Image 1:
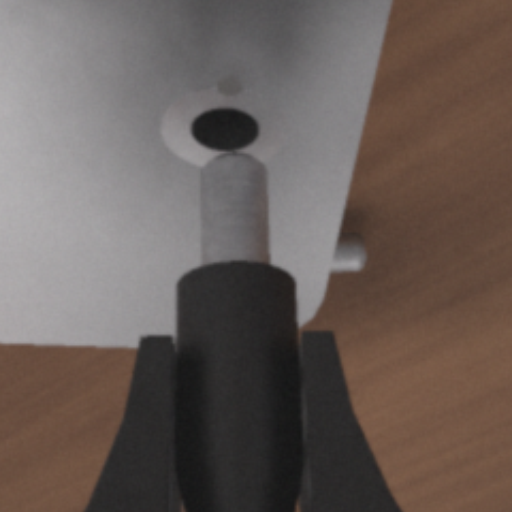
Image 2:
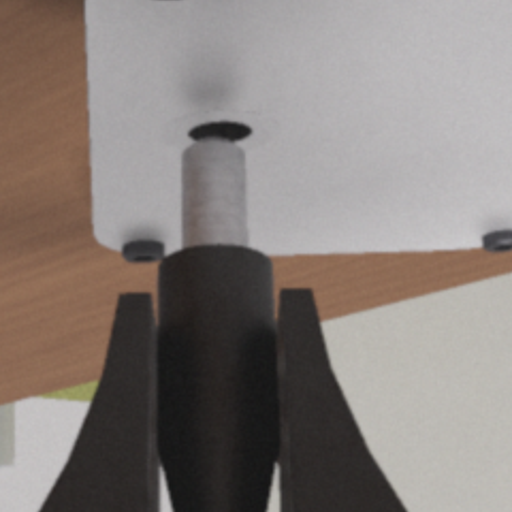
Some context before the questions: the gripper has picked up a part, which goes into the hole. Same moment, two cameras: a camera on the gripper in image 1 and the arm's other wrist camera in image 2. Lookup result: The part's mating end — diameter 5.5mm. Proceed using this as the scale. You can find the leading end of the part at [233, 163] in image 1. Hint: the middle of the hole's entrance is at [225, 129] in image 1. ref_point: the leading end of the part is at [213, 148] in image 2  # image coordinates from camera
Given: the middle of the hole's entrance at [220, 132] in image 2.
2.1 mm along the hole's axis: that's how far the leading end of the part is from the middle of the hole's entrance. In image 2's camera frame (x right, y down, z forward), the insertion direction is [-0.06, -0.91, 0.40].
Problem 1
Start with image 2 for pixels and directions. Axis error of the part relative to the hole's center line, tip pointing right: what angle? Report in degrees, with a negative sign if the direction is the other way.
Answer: 1
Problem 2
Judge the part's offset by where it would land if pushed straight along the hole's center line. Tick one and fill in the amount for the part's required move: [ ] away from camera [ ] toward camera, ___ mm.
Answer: Away from camera, 1.9 mm
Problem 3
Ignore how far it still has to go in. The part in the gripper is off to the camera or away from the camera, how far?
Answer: To the camera, 1.9 mm.
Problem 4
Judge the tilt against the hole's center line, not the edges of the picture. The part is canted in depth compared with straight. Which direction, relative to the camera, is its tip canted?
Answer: Away from the camera
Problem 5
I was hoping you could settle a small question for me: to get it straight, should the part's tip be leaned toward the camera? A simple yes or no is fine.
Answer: Yes
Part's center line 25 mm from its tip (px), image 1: [239, 465]
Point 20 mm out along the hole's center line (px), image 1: [221, 343]
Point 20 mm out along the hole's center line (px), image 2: [231, 362]
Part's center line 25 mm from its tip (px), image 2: [218, 441]
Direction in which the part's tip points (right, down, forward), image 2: [-0.04, -0.85, 0.53]
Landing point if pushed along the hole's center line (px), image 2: [211, 125]
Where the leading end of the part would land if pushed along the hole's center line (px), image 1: [234, 143]
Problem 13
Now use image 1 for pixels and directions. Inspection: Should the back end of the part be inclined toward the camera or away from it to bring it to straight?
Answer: The back end should be inclined 8° toward the camera.
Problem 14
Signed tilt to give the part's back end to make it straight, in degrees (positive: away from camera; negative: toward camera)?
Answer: -8°
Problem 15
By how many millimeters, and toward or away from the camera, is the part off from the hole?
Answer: 1.8 mm away from the camera.
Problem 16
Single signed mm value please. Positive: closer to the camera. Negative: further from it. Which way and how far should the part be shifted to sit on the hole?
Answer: 1.8
